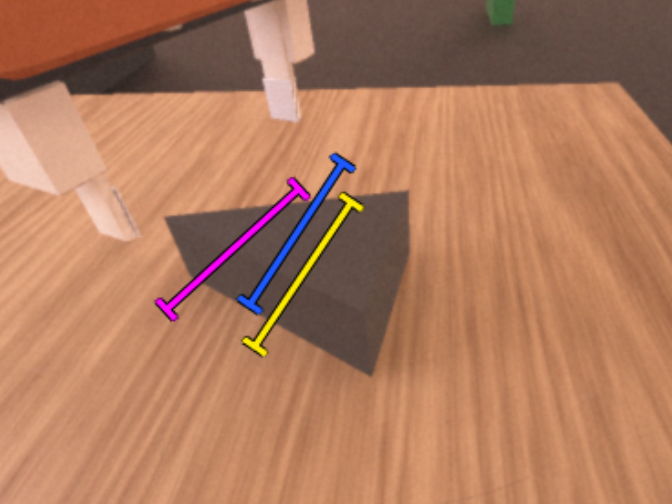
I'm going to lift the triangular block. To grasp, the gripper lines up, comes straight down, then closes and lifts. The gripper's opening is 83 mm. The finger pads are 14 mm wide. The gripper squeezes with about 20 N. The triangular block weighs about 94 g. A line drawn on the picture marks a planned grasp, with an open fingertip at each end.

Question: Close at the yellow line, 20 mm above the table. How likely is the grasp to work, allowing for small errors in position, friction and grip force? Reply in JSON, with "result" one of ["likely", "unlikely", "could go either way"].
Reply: {"result": "likely"}
